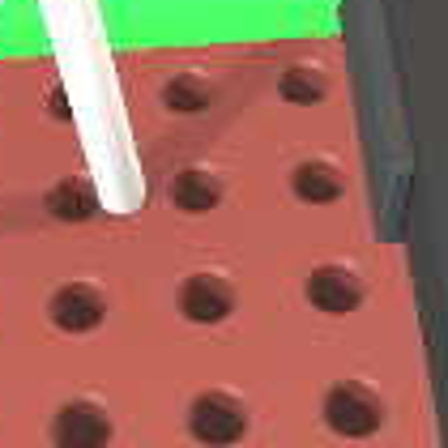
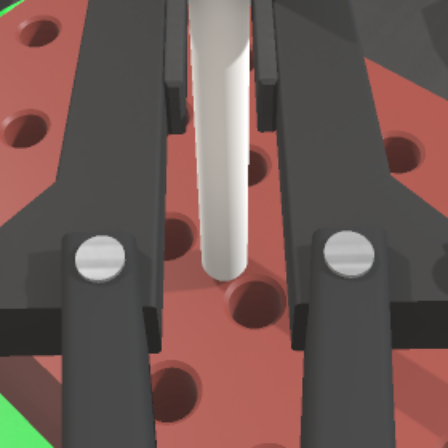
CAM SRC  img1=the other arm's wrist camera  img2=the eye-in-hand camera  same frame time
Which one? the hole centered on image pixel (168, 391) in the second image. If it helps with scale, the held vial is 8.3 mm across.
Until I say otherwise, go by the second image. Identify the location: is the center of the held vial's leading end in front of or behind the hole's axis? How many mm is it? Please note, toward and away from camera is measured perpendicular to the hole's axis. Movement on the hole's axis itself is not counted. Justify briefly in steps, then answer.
The second image: tip at [224, 262], hole at [168, 391]
The first image: tip at [123, 196], hole at [71, 98]
Let g be the gap along the axis, d the offset away from the second image's camera, and s the offset to the right in the second image
s ≈ 13.6 mm
In the second image it looks 18.4 mm out along the axis: 0.47 g + 0.88 d - 0.07 s = 18.4
In the first image it looks -18.5 mm out along the axis: 0.61 g - 0.53 d - 0.59 s = -18.5
Solving: g = 1.3 mm, d = 21.3 mm
Answer: 21.3 mm behind
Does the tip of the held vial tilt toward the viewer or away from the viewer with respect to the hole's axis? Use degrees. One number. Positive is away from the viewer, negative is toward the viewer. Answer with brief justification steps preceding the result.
Tip at [224, 262]
50 mm back along its center line: [220, 85]
If it were straight, that would be at [196, 69]
The difference has a component of 19.2 px toward the viewer
At about 4.83 px/mm, that's 19.2 / 4.83 = 4.0 mm
Its top leans asin(4.0 / 50) = 5° that way, so its tip points away from the viewer
Answer: 5
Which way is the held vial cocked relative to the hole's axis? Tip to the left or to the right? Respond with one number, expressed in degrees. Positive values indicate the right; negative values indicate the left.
-3
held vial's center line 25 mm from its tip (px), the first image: [100, 113]
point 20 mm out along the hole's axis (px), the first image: [62, 30]
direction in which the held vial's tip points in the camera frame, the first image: [0.16, 0.63, 0.76]
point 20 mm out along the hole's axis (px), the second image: [153, 327]
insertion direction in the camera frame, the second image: [0.09, 0.76, 0.65]
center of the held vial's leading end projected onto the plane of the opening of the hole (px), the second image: [225, 266]
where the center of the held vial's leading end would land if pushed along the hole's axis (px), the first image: [124, 200]
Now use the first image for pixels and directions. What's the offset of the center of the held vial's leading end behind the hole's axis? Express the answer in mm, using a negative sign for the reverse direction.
-24.2
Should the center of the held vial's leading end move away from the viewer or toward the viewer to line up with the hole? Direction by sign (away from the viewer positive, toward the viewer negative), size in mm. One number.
24.2
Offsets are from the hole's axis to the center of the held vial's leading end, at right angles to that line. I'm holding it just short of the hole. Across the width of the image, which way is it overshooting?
To the right.
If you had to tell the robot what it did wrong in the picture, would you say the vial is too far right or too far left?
I'd say it's too far right.
